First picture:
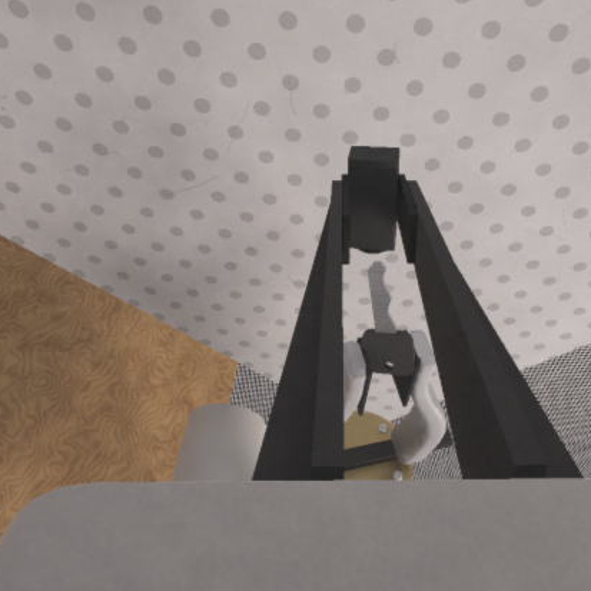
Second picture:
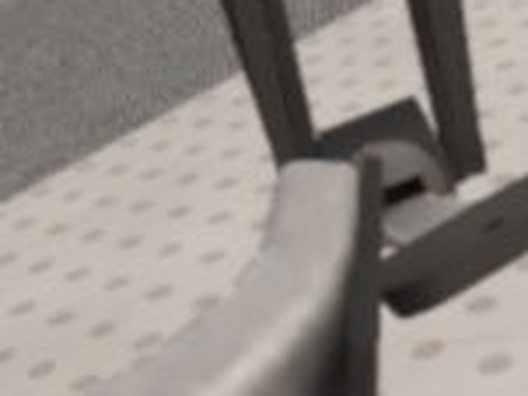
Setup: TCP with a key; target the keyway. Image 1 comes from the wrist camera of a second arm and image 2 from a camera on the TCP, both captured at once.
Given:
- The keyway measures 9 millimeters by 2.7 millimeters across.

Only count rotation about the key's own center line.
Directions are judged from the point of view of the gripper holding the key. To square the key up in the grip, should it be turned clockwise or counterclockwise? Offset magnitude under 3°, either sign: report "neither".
Clockwise
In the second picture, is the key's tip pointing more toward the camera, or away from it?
Away
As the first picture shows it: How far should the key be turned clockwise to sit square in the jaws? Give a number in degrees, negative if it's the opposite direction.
-30.8
